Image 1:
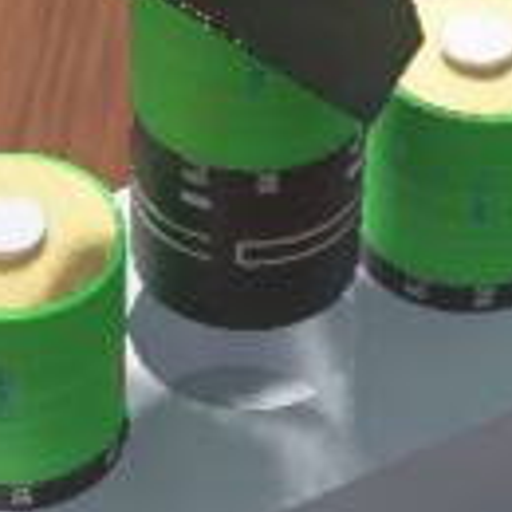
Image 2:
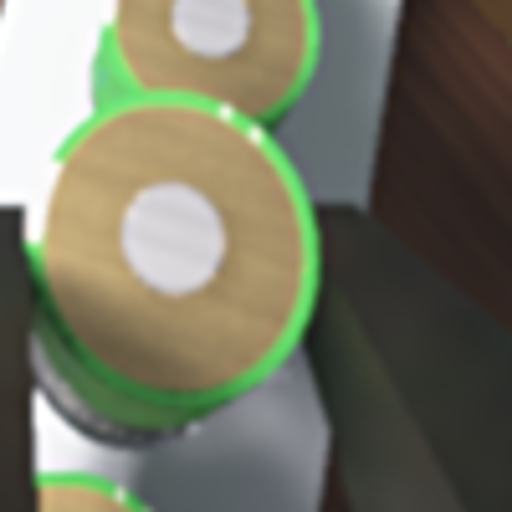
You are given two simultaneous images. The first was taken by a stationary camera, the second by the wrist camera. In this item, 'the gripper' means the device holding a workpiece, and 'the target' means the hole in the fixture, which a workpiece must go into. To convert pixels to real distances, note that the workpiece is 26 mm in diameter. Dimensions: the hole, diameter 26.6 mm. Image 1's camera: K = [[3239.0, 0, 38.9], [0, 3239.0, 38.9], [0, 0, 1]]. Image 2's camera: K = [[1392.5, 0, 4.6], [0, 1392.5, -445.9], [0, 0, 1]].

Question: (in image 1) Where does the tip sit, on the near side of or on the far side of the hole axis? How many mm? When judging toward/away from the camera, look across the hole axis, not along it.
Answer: 0 mm

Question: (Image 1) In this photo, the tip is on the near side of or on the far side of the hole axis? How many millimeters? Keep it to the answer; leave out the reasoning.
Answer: 0 mm

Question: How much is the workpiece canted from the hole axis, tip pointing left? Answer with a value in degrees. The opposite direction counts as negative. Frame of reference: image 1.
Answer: -0.1

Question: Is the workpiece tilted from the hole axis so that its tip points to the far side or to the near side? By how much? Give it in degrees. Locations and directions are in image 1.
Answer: 0.1° to the near side

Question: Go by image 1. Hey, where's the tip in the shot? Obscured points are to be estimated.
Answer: (244,252)

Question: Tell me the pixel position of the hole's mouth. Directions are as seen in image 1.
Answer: (242,326)

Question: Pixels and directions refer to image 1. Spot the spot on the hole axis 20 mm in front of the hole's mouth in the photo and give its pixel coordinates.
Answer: (247,199)

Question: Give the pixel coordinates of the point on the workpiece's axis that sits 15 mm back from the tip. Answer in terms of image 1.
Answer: (247,154)

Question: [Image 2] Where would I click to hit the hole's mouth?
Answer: (127,326)

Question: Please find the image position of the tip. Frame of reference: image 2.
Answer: (133,313)

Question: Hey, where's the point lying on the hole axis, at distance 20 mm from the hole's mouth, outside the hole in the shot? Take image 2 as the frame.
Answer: (139,304)

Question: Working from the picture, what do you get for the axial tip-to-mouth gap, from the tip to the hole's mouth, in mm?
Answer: 12

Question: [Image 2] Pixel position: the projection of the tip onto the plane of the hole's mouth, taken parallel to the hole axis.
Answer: (126,326)

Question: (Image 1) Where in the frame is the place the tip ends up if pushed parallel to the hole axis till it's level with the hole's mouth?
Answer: (241,325)
